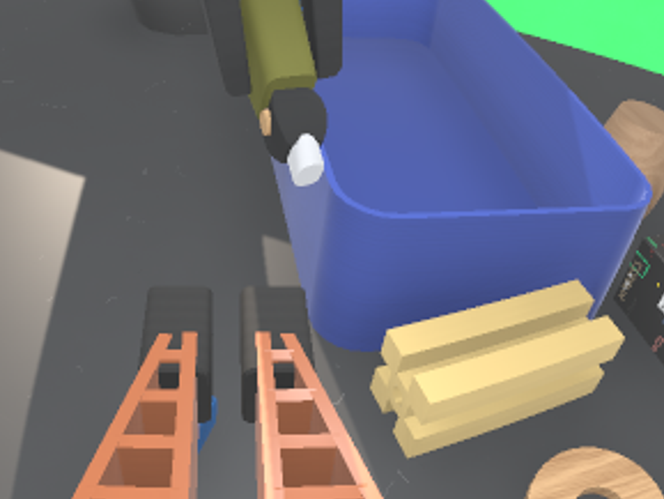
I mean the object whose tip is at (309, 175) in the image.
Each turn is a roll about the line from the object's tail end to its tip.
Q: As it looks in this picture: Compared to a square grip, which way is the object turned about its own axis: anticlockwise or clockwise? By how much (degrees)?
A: 9 degrees clockwise
